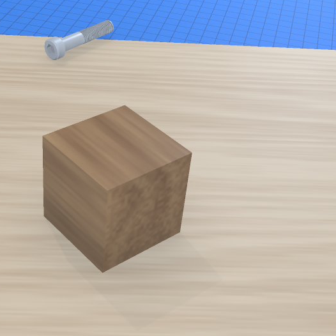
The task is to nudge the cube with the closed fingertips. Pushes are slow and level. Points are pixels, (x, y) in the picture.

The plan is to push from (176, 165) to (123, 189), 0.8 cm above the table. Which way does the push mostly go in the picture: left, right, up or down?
left

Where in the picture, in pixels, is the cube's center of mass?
(114, 185)

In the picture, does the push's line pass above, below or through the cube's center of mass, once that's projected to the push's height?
Above it

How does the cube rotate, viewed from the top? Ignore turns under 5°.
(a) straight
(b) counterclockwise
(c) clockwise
b
